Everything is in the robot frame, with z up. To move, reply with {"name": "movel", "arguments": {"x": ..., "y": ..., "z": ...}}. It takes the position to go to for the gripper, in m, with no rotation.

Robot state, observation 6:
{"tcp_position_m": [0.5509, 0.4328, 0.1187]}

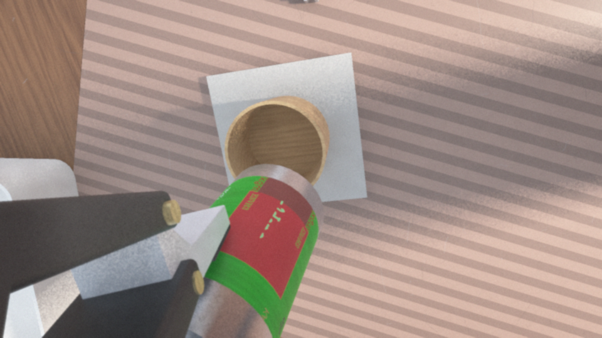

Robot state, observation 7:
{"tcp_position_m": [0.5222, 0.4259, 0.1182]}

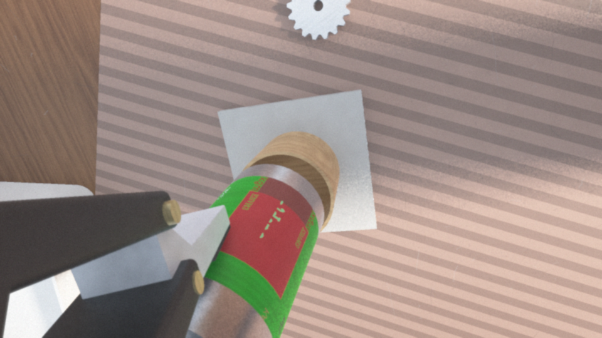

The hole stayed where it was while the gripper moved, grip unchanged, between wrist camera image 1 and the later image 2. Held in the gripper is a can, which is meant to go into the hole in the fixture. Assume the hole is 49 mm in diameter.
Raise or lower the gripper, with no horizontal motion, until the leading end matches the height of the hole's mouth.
{"name": "movel", "arguments": {"x": 0.5222, "y": 0.4259, "z": 0.1027}}
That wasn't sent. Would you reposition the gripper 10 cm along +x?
{"name": "movel", "arguments": {"x": 0.6222, "y": 0.4259, "z": 0.1182}}
